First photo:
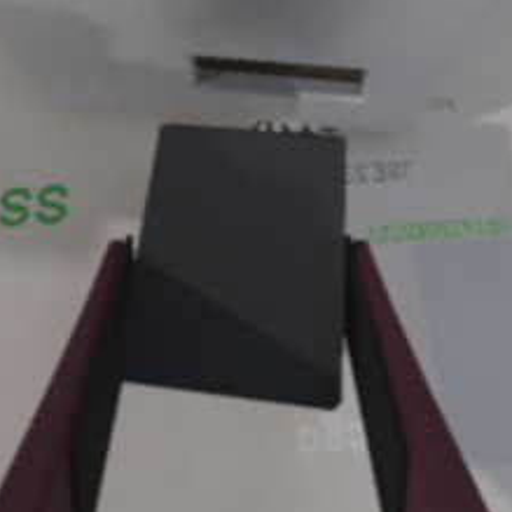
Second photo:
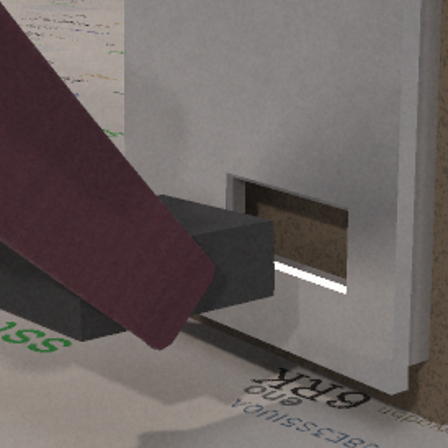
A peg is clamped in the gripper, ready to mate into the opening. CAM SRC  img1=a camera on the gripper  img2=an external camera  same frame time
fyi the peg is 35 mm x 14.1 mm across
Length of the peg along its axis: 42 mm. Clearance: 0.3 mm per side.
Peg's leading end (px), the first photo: (254, 139)
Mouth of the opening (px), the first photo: (277, 79)
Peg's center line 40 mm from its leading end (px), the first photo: (230, 381)
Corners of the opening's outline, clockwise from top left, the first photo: (187, 56), (369, 71), (360, 101), (195, 86)
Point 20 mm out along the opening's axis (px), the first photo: (268, 178)
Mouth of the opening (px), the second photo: (283, 230)
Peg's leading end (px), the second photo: (220, 241)
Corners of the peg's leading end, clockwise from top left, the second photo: (171, 200), (273, 224), (274, 287), (172, 257)
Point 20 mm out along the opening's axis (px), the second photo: (199, 247)
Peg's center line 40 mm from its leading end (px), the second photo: (30, 279)
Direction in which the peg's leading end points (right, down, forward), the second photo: [0.70, -0.09, 0.71]
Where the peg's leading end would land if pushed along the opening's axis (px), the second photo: (272, 231)
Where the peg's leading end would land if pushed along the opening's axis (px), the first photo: (260, 80)
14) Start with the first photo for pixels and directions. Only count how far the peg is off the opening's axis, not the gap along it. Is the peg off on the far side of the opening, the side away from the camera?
Yes
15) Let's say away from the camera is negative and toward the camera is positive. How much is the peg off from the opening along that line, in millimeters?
-1.1 mm
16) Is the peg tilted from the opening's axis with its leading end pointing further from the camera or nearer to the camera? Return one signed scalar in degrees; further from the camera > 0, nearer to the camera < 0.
0
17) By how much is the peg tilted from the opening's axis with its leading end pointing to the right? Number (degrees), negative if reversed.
0
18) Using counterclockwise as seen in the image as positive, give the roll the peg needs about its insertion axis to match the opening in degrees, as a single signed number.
-3
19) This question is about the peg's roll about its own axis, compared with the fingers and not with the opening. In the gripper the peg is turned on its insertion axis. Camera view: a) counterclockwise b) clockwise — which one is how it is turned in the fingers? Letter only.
a
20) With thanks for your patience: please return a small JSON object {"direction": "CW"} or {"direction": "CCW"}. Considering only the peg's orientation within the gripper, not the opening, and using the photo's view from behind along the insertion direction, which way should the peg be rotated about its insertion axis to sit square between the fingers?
{"direction": "CW"}
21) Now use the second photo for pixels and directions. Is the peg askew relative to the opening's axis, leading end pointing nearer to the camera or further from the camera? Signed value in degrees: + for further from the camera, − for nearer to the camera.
0
